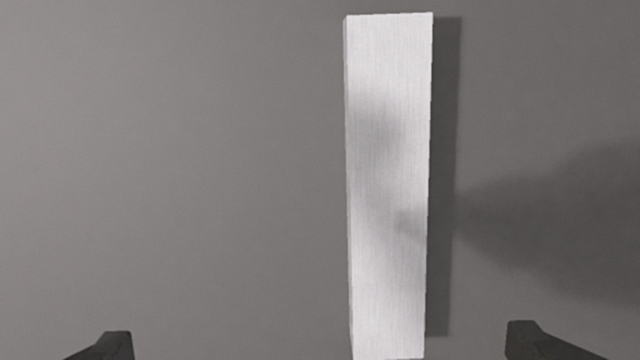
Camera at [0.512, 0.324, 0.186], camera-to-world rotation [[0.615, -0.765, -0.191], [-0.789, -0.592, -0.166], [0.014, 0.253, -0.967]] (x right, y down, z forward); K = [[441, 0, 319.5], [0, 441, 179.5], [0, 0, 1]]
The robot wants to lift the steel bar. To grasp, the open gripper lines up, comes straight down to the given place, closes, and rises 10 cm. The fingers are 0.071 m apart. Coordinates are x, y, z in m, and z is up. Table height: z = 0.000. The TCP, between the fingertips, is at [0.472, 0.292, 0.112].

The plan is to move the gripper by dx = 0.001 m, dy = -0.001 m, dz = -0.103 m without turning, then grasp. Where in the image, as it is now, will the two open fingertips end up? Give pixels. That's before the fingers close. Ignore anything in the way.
[234, 194] and [404, 190]

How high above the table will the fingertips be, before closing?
0.009 m

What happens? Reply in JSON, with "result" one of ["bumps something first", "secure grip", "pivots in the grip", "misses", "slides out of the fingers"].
{"result": "bumps something first"}
